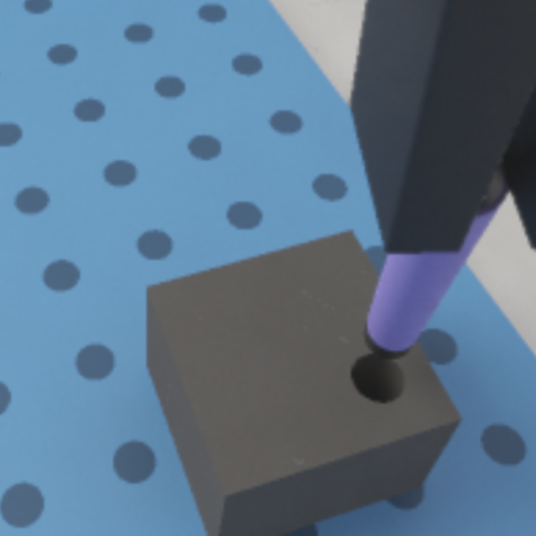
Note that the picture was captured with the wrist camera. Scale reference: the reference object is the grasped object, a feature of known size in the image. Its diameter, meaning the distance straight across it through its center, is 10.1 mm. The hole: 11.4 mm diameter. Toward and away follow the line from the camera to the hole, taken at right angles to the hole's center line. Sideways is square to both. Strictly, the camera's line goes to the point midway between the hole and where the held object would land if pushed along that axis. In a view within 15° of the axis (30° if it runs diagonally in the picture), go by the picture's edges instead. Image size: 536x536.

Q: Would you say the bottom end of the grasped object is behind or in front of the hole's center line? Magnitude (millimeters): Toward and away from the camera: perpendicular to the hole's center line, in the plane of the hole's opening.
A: Behind, 4.8 mm
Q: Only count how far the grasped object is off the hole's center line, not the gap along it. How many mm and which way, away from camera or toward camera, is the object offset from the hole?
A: 4.8 mm away from the camera.
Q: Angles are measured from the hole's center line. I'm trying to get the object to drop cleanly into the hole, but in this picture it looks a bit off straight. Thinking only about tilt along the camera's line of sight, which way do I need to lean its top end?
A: Away from the camera
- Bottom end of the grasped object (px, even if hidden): (388, 336)
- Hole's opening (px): (378, 377)
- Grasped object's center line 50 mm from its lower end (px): (415, 278)
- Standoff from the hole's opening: 9.4 mm
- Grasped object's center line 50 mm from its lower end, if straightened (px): (446, 189)
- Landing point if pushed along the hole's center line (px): (379, 357)
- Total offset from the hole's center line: 4.9 mm
